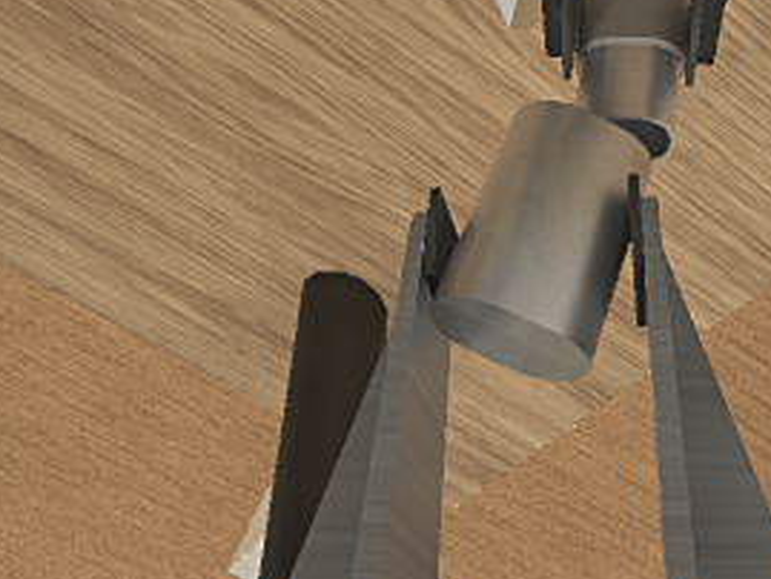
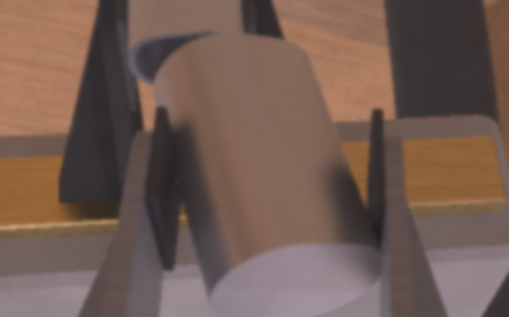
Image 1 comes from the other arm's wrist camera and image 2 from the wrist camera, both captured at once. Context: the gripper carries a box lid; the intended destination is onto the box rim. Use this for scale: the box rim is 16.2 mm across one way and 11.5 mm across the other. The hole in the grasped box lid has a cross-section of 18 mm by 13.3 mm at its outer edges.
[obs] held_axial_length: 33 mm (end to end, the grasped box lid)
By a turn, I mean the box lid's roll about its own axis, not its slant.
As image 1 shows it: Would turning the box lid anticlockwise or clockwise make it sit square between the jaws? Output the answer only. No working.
Anticlockwise
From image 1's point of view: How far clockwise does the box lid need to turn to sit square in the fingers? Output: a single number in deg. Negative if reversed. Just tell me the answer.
-29
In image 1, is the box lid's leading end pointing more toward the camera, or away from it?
Away
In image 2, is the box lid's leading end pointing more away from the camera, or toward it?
Away
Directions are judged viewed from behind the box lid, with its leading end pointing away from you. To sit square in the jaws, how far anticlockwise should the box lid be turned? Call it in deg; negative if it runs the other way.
+29
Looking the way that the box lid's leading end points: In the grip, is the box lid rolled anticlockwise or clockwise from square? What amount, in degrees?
29 degrees clockwise
